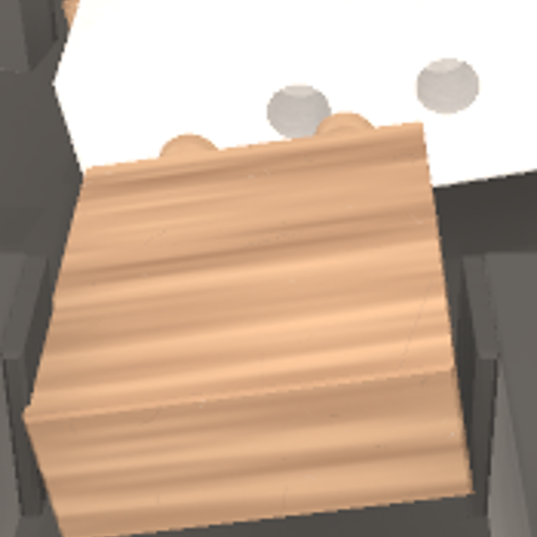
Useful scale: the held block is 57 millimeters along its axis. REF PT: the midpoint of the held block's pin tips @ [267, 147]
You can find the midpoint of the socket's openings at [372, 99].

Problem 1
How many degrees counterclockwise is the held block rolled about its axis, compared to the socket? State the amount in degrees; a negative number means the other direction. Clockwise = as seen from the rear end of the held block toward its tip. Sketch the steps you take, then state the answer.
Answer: Across its tip, its midline runs from [161, 162] to [375, 132]
Matched to the socket, that would run from [161, 165] to [374, 129]
So it's rolled about 2° clockwise
Answer: -2
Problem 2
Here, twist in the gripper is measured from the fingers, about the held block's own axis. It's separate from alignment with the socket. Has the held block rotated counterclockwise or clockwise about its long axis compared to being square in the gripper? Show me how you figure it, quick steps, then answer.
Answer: Across its tip, its midline runs from [161, 162] to [375, 132]
Square in the fingers, that would run from [158, 147] to [376, 147]
So it's rolled about 9° counterclockwise
Answer: counterclockwise
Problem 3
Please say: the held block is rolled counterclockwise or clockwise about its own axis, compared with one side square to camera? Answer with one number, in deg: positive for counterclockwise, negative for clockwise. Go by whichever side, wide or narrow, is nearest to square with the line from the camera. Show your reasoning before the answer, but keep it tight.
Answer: Across its tip, its midline runs from [161, 162] to [375, 132]
Square to the camera, that would run from [158, 142] to [376, 153]
So it's rolled about 13° counterclockwise
Answer: 13
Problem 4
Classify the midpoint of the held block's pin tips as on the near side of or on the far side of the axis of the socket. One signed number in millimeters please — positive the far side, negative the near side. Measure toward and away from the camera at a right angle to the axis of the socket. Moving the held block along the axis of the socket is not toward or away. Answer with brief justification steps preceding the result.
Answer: Tip at [267, 147], socket at [372, 99]
Gap along the axis ≈ 9.2 mm
Pushed straight in, it lands at [269, 111]
Its miss has a component of 10.9 px to the far side
Scale that way ≈ 6.33 px/mm
Offset = 10.9 / 6.33 = 1.7 mm
Answer: 1.7
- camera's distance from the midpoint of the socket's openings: 19.8 cm
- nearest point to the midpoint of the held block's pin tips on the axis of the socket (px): [375, 134]
